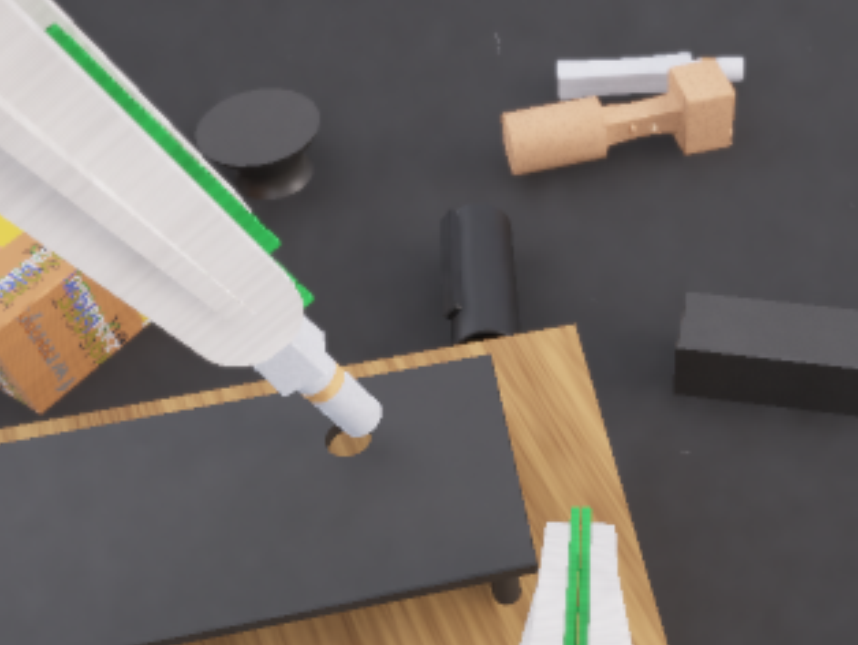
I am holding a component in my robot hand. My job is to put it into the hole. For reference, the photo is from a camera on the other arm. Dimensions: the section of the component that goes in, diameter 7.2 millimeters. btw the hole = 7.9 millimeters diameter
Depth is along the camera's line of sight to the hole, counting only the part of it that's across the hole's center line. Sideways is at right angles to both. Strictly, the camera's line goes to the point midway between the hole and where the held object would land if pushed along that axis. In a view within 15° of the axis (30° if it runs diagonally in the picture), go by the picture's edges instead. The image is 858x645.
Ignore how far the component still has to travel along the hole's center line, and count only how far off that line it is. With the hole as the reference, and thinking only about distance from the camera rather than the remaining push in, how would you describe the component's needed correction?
Further from the camera

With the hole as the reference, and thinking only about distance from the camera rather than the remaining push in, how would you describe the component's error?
Closer to the camera than the target

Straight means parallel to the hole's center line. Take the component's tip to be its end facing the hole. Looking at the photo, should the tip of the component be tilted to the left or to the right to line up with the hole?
To the left.

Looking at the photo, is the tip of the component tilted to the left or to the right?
To the right.
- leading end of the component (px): (364, 419)
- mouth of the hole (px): (348, 438)
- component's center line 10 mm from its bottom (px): (327, 385)
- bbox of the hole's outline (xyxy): [324, 420, 371, 456]
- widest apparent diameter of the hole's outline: 47 px
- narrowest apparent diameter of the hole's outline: 35 px
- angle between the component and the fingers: 8°
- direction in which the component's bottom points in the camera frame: [0.43, 0.45, 0.78]
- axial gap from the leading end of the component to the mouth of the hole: 5.1 mm
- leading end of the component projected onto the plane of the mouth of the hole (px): (370, 438)
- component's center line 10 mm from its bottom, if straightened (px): (350, 378)
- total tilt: 23°
